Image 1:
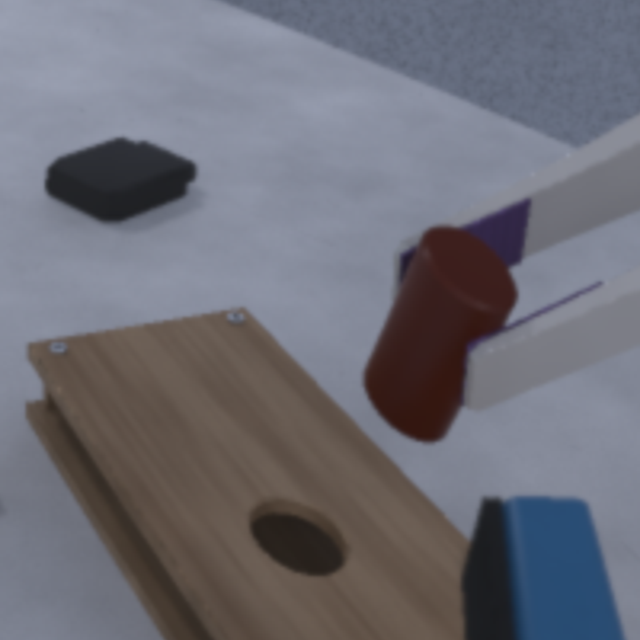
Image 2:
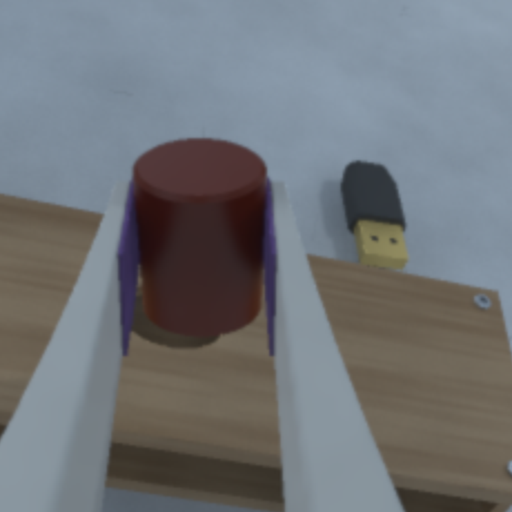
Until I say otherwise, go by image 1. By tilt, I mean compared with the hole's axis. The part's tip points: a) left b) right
a
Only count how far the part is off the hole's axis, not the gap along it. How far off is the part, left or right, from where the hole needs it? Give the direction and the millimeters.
14.3 mm right
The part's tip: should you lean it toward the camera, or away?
toward
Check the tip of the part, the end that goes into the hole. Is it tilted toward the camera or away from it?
Away from it
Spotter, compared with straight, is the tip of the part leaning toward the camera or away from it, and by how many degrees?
Away from the camera, 12°
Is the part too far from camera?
Yes
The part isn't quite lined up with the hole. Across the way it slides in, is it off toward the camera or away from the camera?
away
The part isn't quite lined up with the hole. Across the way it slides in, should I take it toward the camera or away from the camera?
toward
